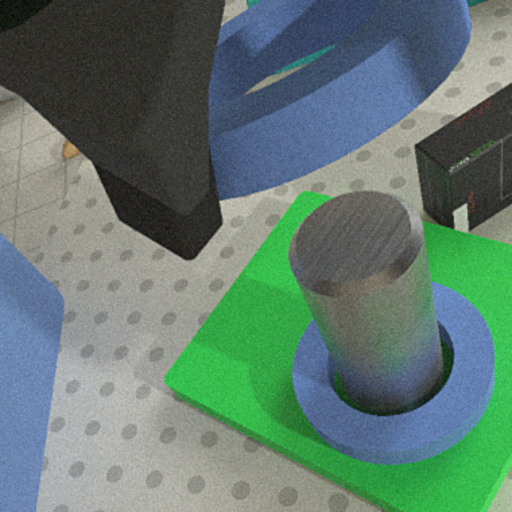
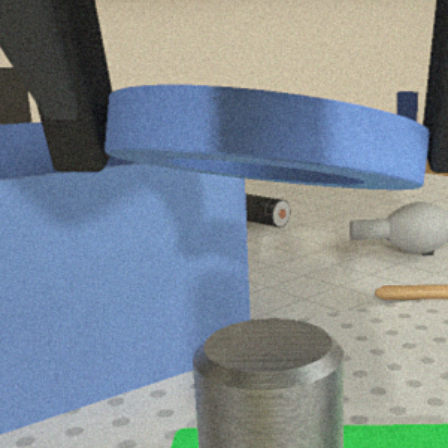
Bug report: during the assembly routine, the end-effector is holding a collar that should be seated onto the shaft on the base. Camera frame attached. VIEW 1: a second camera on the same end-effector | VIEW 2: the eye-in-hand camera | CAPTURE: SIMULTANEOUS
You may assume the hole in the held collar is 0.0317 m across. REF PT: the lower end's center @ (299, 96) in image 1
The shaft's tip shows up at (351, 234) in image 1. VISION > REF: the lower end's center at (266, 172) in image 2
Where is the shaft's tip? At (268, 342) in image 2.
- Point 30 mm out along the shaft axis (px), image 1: (310, 94)
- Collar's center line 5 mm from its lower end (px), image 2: (269, 141)
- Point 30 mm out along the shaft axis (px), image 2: (262, 167)
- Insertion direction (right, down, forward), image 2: [0.01, 0.95, 0.31]
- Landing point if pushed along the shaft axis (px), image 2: (271, 336)
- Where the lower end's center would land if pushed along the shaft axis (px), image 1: (341, 229)
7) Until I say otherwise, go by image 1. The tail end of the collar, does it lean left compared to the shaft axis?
Yes
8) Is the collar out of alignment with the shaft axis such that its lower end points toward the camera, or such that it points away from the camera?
Toward
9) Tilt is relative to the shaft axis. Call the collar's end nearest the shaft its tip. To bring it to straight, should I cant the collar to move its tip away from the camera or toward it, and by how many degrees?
Tip away from the camera, 15°
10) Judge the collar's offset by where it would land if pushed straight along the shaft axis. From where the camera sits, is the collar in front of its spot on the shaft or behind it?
behind
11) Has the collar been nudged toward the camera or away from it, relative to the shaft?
Away from it
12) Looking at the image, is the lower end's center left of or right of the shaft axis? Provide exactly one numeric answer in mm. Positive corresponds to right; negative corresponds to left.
-2
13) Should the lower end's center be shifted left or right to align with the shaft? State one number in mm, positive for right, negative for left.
+2
